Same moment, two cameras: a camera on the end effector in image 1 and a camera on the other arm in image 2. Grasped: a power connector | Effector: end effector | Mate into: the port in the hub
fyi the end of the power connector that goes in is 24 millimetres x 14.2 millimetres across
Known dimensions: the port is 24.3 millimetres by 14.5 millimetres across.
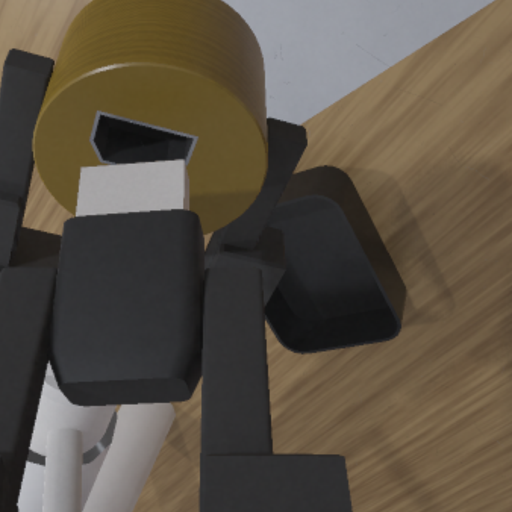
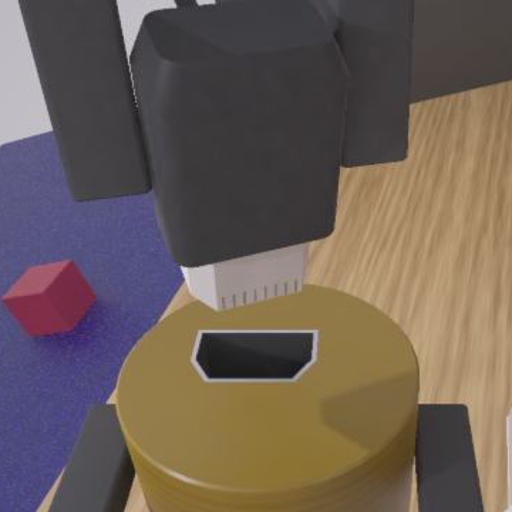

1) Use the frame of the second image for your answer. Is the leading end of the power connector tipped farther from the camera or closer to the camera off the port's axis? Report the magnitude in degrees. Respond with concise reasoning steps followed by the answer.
If it were straight, the power connector would be seen about 55° from end-on
It's seen about 43° from end-on
Its back end leans 55 - 43 = 12° closer to the camera, so its leading end points farther from the camera
So: 12° farther

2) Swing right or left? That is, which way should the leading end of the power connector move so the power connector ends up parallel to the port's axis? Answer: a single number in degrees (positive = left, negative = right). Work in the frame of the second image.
-3

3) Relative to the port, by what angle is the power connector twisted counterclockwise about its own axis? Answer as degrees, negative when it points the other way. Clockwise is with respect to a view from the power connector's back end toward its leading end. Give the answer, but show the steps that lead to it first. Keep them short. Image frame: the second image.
Across its leading end, its midline runs from (189, 290) to (305, 262)
Matched to the port, that would run from (187, 271) to (309, 280)
So it's rolled about 24° counterclockwise
So: 24

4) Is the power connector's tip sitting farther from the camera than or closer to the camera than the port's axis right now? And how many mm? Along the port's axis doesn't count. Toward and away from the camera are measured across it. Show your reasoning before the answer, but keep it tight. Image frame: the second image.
The second image: leading end at (249, 276), port at (254, 355)
The first image: leading end at (138, 180), port at (140, 147)
Let g be the gap along the axis, d the offset away from the second image's camera, and s the offset to the right in the second image
s ≈ 1.0 mm
In the second image it looks 15.7 mm out along the axis: 0.75 g + 0.66 d = 15.7
In the first image it looks 7.8 mm out along the axis: 0.65 g - 0.76 d - 0.06 s = 7.8
Solving: g = 17.1 mm, d = 4.3 mm
So: 4.3 mm farther
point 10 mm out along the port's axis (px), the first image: (136, 173)
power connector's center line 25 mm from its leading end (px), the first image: (133, 274)
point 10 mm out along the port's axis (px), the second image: (249, 317)
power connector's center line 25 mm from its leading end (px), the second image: (245, 175)
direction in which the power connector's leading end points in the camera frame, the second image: [-0.10, 0.61, 0.79]
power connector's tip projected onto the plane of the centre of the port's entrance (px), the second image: (257, 341)
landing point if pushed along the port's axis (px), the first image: (145, 135)

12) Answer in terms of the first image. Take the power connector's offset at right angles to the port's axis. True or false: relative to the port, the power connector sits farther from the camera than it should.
False

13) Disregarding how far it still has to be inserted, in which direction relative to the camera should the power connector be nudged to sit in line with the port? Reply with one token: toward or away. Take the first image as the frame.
away
